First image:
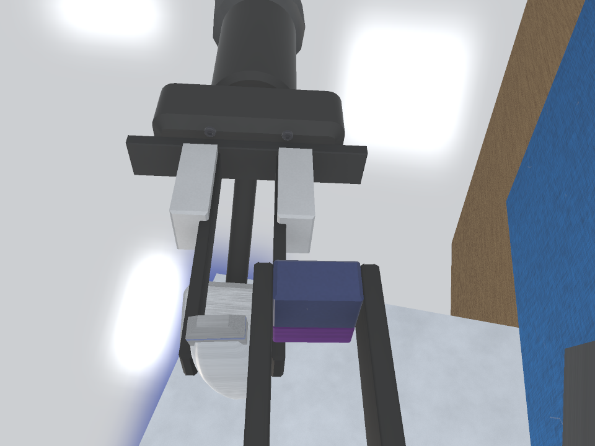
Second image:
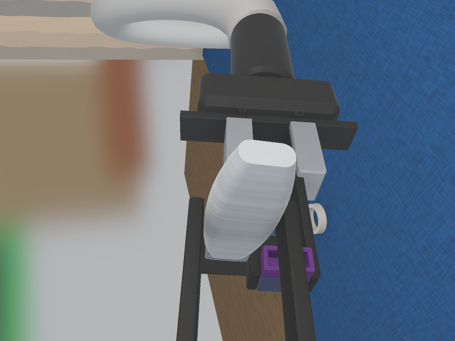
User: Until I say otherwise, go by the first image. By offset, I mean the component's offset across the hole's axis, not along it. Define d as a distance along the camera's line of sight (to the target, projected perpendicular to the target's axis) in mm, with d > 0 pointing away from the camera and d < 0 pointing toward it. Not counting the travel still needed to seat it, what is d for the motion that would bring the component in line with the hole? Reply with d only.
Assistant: -2.8
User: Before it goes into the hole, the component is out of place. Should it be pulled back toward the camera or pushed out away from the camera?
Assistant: Pulled back
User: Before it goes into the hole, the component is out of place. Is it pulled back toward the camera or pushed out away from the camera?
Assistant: Pushed out
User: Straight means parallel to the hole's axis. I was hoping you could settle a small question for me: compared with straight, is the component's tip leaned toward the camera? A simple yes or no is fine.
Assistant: Yes
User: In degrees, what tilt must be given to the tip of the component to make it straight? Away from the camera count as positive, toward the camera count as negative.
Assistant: +4°
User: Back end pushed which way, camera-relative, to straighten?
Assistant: Toward the camera.
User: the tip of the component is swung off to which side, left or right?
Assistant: left
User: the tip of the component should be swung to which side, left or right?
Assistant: right
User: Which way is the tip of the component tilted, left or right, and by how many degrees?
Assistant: Left, 5 degrees
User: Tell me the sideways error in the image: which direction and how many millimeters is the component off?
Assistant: Left, 26.7 mm
